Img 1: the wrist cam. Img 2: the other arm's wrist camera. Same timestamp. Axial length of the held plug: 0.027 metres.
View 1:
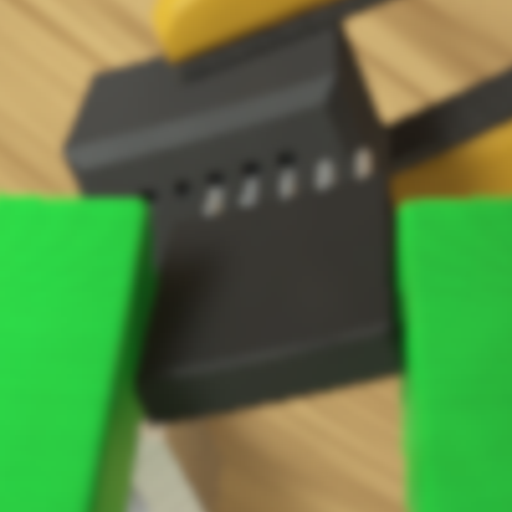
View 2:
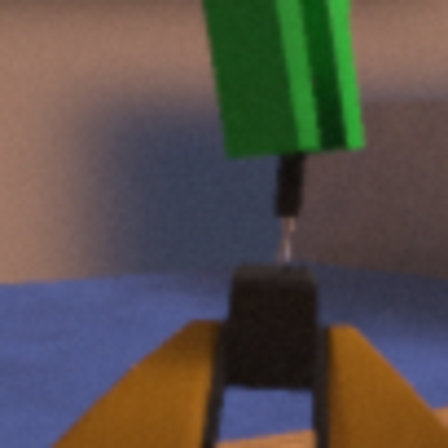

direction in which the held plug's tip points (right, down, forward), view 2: [-0.10, 0.99, -0.12]
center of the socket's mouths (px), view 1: [217, 180]

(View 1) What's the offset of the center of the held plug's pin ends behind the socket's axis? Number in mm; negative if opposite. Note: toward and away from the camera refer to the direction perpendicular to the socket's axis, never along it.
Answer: -2

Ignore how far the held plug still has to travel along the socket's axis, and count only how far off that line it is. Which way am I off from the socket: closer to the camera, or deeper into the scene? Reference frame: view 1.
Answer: Closer to the camera.
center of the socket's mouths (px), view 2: [284, 271]
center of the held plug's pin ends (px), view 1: [290, 177]

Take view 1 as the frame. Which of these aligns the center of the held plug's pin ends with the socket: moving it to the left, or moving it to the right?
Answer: left

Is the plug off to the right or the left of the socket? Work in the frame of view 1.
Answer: It's off to the right.

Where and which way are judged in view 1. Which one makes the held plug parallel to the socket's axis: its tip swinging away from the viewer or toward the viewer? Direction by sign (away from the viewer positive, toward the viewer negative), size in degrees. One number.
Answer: -2
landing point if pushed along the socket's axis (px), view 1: [291, 163]

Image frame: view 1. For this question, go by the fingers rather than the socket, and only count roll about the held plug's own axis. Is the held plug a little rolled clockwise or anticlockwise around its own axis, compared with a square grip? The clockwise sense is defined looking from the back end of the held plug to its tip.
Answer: anticlockwise
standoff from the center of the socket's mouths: 2 mm
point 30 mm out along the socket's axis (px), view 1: [171, 430]

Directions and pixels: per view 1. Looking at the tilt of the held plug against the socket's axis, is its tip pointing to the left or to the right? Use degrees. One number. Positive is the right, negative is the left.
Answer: 1
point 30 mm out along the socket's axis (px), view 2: [294, 69]
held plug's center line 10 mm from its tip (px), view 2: [290, 190]
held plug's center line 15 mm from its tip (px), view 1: [278, 279]
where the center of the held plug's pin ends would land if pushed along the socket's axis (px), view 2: [282, 275]
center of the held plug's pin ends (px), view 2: [283, 259]
